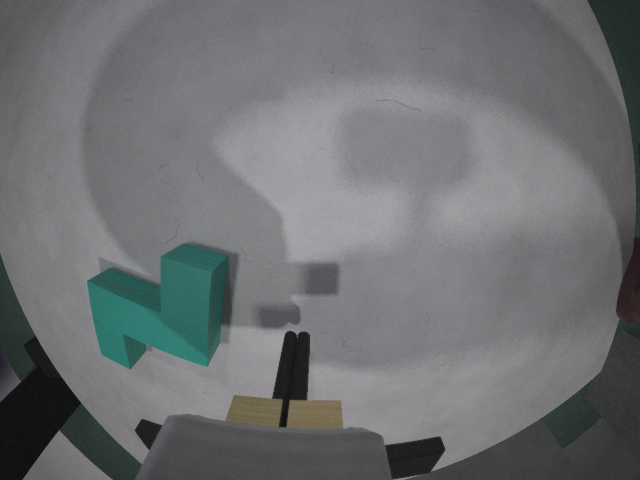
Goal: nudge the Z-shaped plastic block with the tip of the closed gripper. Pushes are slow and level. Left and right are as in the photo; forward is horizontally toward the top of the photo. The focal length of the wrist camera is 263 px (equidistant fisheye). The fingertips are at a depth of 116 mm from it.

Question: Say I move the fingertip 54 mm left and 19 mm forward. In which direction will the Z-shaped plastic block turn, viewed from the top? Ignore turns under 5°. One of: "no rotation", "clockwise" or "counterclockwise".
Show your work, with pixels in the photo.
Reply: The push goes from (297, 339) to (184, 299).
In the photo, it goes mostly left.
The center of mass is at (150, 314). Projected to the push's height, it's at (147, 317).
The push's line passes above the center of mass.
Pushing left, above the center of mass, turns it counterclockwise.
Answer: counterclockwise
